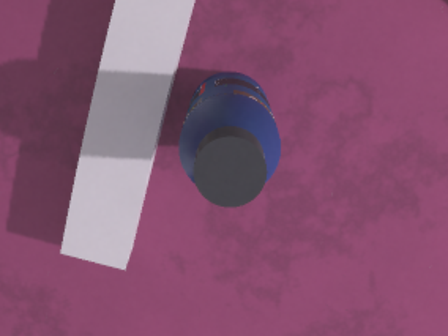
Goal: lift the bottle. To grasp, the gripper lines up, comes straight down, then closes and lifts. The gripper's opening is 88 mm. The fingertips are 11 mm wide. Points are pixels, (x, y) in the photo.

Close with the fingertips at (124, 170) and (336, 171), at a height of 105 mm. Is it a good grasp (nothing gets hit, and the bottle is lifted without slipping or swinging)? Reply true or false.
true
